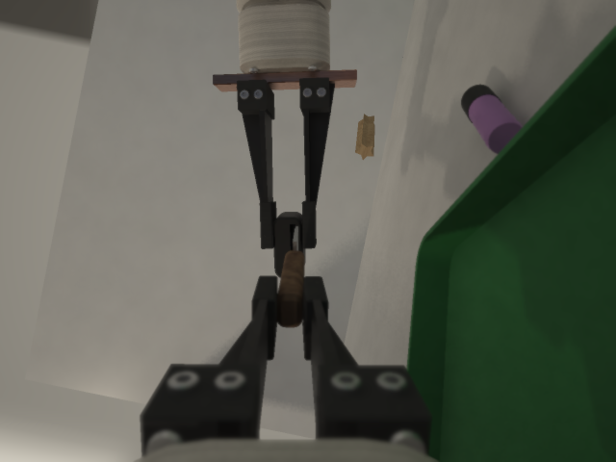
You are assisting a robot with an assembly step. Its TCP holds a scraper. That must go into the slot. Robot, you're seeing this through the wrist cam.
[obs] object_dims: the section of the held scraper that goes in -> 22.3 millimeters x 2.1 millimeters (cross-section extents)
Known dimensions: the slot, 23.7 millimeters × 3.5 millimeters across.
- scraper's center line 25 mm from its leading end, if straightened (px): (293, 254)
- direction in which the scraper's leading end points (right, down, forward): [0.01, -0.25, 0.97]
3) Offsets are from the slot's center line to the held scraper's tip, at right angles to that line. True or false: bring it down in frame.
True
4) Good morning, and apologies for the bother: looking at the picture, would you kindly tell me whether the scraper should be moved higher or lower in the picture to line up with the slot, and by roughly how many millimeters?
Lower, by 1.3 mm
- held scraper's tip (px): (297, 243)
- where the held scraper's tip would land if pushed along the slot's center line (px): (298, 241)
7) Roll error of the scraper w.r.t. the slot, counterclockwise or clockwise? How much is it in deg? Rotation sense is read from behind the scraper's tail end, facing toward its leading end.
2 degrees clockwise
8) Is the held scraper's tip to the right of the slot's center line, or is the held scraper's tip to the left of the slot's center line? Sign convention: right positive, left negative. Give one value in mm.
3.0
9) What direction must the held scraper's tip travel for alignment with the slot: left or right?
left
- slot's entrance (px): (293, 243)
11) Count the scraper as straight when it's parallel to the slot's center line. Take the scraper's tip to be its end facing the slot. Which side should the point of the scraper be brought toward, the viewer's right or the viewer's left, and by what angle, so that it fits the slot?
The viewer's right, 3°
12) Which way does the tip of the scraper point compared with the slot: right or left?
Left
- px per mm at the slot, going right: 1.6
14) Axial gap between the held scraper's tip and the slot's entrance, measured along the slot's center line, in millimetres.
Unclear from nearly end-on: probably 0 to 19 mm. A side view would settle it.
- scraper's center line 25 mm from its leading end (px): (295, 256)
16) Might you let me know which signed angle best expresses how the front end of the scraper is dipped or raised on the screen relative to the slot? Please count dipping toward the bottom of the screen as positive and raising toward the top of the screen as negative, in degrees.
-3°
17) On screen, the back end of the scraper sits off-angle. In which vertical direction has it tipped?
Down
